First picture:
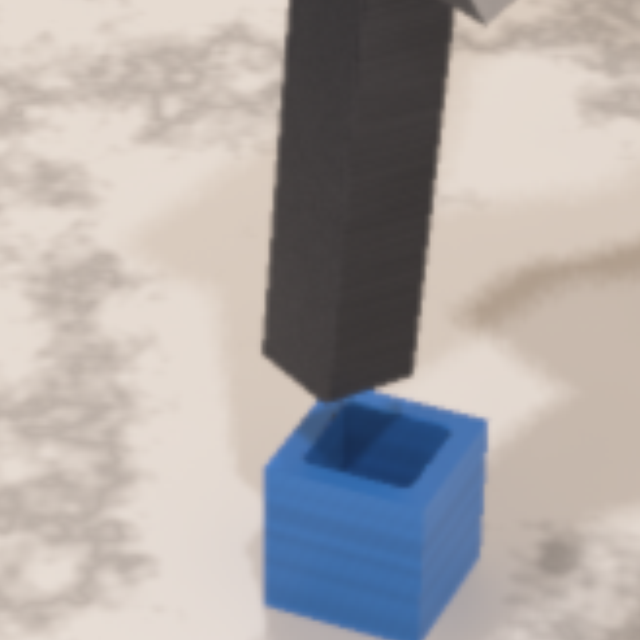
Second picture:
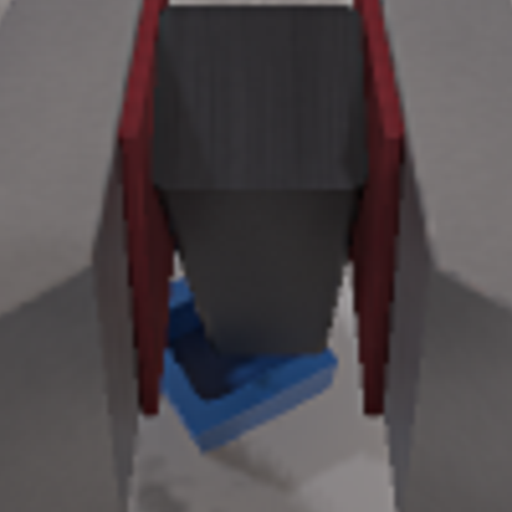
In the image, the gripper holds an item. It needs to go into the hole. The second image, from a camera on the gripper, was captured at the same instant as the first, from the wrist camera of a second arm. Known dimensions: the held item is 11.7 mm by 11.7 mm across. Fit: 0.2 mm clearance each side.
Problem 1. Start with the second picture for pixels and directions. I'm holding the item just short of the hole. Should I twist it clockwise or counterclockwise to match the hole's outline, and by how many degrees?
Counterclockwise, 31 degrees.

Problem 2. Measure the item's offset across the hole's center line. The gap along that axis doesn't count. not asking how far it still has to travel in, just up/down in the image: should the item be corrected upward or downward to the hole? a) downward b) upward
a

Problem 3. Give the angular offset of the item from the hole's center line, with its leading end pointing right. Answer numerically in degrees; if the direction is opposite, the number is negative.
1

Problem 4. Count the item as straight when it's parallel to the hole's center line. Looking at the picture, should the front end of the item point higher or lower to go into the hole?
lower

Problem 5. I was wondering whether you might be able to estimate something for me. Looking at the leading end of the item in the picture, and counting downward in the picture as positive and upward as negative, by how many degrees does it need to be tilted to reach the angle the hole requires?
+4°

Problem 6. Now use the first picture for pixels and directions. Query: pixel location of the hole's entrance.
x=377, y=443

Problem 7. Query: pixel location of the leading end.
x=337, y=363

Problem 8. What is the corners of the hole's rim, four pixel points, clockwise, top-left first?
x=346, y=400, x=454, y=427, x=409, y=488, x=299, y=459

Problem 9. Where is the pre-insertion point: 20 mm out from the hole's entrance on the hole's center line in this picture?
x=383, y=274

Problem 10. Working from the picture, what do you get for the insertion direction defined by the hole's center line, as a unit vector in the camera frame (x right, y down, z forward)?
[0.02, 0.77, 0.63]

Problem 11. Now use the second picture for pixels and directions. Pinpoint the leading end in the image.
x=268, y=305

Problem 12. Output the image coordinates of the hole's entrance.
x=225, y=337

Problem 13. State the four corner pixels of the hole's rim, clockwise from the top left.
x=149, y=318, x=245, y=271, x=303, y=353, x=204, y=404

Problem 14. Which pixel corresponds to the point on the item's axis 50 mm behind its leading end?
x=262, y=174

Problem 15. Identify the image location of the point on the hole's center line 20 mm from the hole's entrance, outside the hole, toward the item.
x=220, y=293

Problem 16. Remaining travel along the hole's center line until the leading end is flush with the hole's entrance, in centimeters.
0.8 cm

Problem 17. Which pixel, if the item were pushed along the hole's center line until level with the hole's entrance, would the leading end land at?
x=268, y=321

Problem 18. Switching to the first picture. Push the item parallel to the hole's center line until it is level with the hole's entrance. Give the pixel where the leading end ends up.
x=335, y=428

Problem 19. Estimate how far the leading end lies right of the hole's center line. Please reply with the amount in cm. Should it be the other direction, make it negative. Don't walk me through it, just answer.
-0.4

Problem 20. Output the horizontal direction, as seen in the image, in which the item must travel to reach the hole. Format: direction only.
right
